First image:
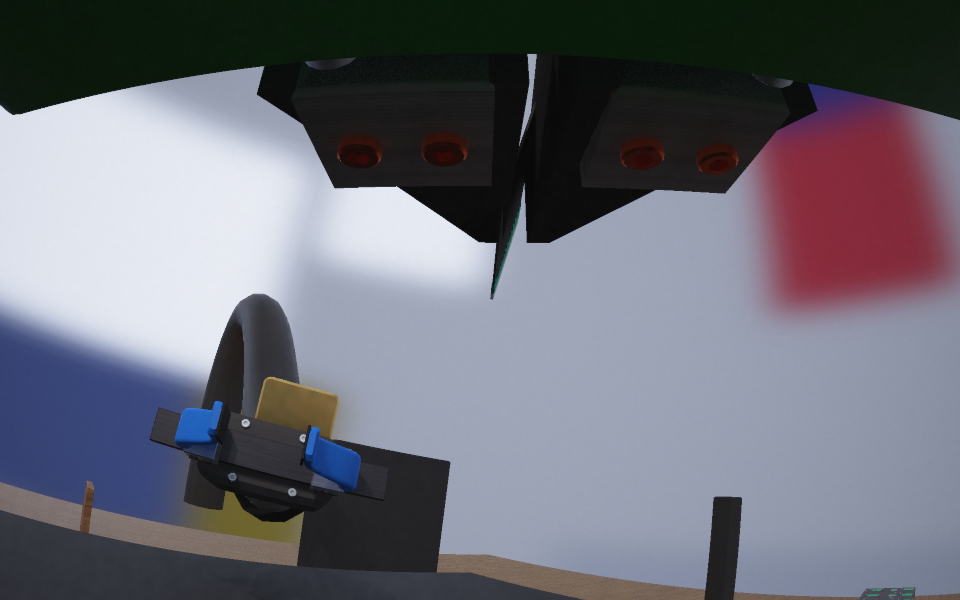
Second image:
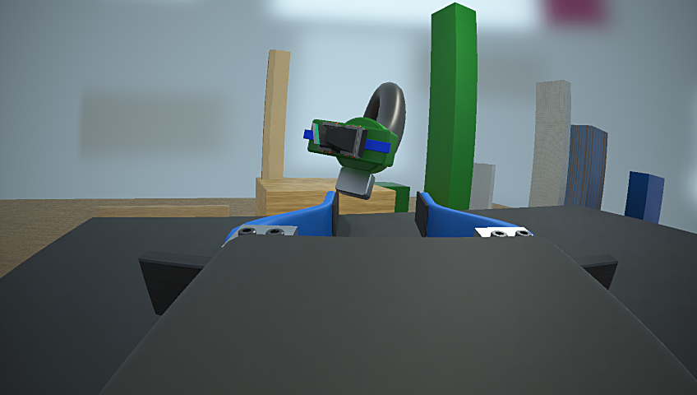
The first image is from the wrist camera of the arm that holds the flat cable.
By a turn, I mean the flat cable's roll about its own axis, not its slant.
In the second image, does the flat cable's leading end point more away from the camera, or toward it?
toward

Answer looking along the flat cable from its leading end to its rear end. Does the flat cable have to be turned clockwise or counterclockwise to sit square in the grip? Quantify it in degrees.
clockwise, 18 deg

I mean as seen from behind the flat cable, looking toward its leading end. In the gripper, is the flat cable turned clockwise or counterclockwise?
clockwise
